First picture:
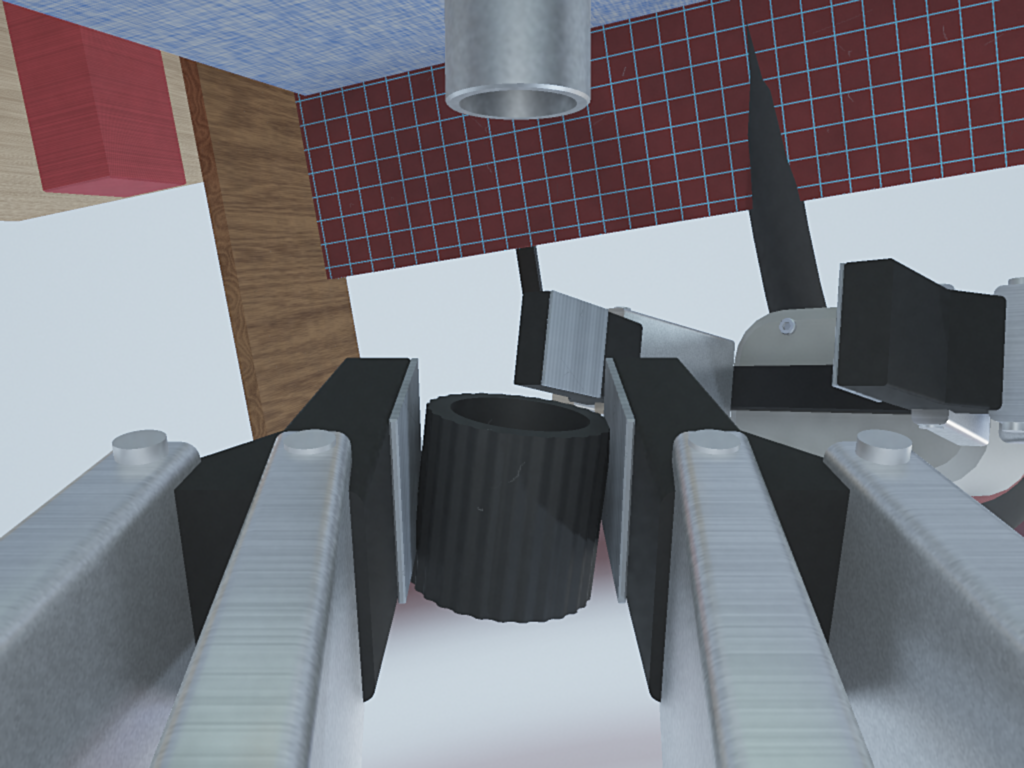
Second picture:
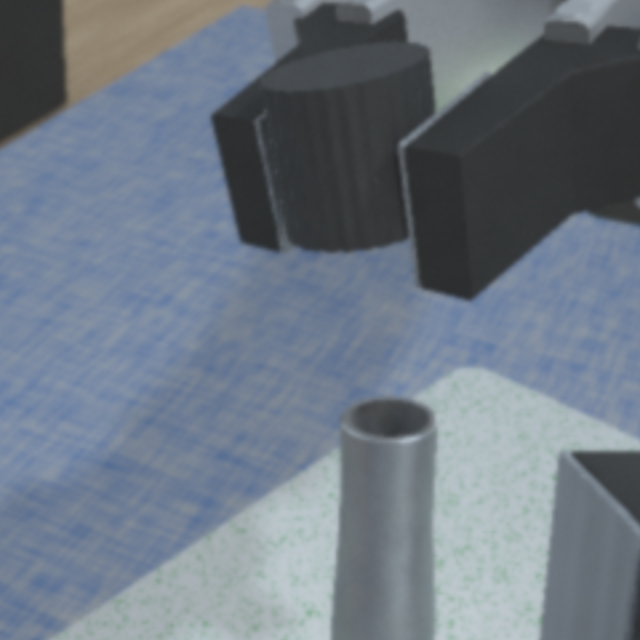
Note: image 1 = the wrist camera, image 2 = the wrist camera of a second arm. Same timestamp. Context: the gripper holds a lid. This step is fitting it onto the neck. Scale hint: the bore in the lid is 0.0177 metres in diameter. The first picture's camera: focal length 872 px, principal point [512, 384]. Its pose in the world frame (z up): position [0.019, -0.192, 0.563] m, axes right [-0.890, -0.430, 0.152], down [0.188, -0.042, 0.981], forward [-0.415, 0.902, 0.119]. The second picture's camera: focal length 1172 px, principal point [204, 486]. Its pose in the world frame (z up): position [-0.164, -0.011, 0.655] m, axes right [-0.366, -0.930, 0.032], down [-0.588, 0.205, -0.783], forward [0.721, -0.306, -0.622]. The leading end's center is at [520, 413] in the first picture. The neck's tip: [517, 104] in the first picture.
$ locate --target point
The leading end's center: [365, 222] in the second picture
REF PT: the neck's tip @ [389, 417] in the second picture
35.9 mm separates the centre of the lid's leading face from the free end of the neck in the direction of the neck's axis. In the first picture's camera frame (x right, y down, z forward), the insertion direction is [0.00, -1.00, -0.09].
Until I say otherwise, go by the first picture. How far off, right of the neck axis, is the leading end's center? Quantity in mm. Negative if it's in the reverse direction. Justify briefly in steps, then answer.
Leading end at [520, 413], neck at [517, 104]
Gap along the axis ≈ 35.9 mm
Pushed straight on, it lands at [519, 119]
Its miss has a component of 1.5 px right
Scale that way ≈ 8.54 px/mm
Offset = 1.5 / 8.54 = 0.2 mm
=> 0.2
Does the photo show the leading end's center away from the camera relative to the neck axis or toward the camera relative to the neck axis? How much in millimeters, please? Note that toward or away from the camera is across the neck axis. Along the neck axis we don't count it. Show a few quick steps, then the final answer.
The first picture: leading end at [520, 413], neck at [517, 104]
The second picture: leading end at [365, 222], neck at [389, 417]
Let g be the gap along the axis, d the offset away from the first picture's camera, and s the offset to the right in the first picture
s ≈ 0.2 mm
In the first picture it looks 36.8 mm out along the axis: 0.98 g + 0.22 d = 36.8
In the second picture it looks 28.6 mm out along the axis: 0.88 g - 0.39 d - 0.26 s = 28.6
Solving: g = 35.9 mm, d = 7.5 mm
=> Away, 7.5 mm
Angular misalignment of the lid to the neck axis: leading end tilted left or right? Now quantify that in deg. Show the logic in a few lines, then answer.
Leading end at [520, 413]
20 mm back along its center line: [502, 563]
If it were straight, that would be at [520, 569]
The difference has a component of 17.9 px left
At about 7.8 px/mm, that's 17.9 / 7.8 = 2.3 mm
Its back end leans asin(2.3 / 20) = 7° that way, so its leading end points right
=> Right, 7°
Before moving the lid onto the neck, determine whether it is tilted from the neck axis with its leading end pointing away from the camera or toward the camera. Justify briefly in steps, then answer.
Leading end at [520, 413]
20 mm back along its center line: [502, 563]
If it were straight, that would be at [520, 569]
The difference has a component of 4.3 px away from the camera
At about 2.31 px/mm, that's 4.3 / 2.31 = 1.9 mm
Its back end leans asin(1.9 / 20) = 5° that way, so its leading end points toward the camera
=> Toward
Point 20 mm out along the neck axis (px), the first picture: [518, 283]
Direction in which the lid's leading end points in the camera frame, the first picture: [0.11, -0.98, -0.18]
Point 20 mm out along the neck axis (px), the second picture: [392, 305]
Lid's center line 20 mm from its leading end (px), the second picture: [346, 84]
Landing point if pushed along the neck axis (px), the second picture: [362, 436]
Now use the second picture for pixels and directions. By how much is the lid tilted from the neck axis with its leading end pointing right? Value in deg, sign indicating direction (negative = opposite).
8
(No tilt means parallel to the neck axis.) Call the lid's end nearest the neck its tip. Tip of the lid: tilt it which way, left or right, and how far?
8° to the left
